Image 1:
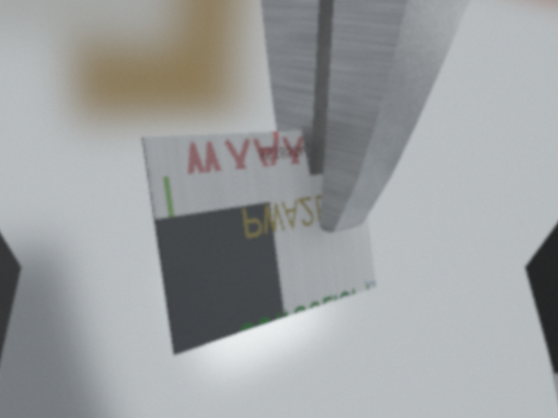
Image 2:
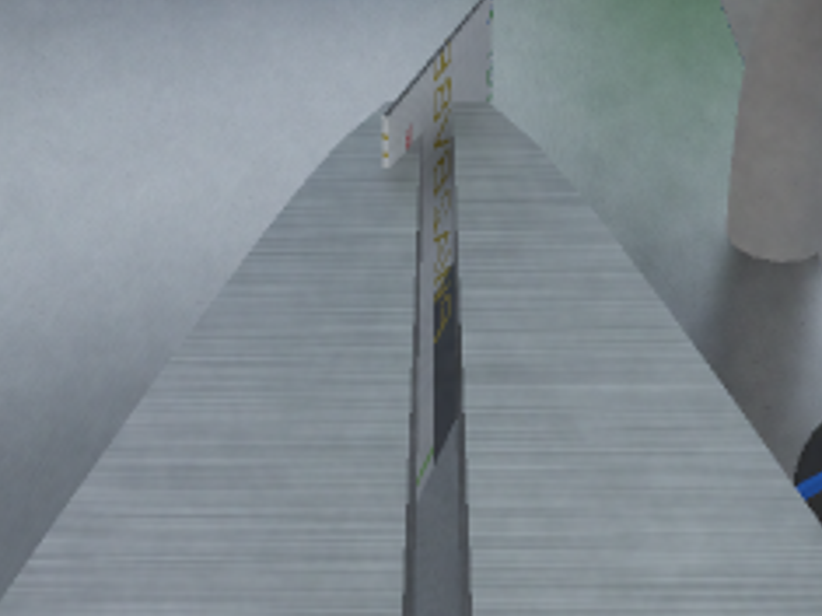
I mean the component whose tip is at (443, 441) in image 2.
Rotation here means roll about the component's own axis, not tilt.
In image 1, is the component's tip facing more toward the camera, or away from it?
Toward
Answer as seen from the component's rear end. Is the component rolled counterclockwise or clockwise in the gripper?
Clockwise
